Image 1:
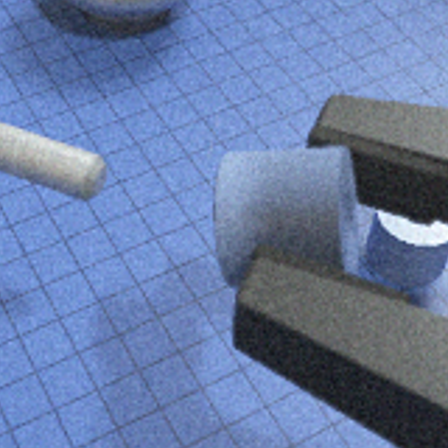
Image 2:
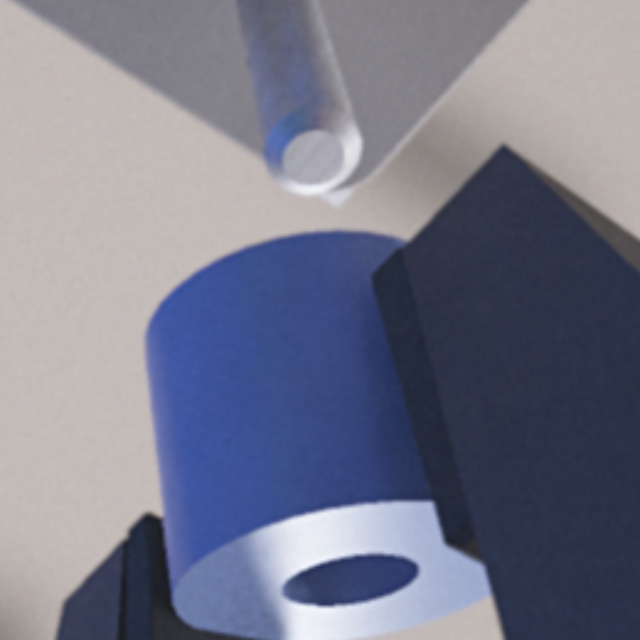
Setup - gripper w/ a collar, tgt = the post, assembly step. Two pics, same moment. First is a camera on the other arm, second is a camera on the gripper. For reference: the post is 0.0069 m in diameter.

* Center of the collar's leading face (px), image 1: [230, 219]
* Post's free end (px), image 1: [100, 181]
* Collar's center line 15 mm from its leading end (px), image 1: [338, 217]
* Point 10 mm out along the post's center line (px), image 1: [164, 203]
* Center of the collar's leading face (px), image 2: [299, 327]
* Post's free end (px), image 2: [314, 159]
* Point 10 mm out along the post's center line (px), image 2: [332, 233]
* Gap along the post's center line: 19.0 mm
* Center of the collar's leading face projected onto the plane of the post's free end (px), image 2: [271, 171]
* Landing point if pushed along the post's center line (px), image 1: [108, 178]

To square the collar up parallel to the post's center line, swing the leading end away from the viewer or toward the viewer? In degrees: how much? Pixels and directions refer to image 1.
Toward, 5°

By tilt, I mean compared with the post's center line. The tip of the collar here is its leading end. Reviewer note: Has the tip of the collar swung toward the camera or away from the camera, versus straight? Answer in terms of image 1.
The tip has swung 5° away from the camera.

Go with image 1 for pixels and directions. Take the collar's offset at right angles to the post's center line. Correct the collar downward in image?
Yes

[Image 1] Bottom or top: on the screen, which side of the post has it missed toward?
top

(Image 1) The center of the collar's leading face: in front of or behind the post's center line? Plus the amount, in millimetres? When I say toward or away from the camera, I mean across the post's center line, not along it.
Behind, 3.0 mm

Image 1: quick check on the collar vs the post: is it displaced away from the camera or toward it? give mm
away from the camera, 3.0 mm

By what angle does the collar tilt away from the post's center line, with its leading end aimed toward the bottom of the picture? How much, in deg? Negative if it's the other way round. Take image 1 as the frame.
20

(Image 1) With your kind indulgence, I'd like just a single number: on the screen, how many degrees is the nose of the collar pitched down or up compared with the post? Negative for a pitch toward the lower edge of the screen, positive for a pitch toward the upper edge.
-20°
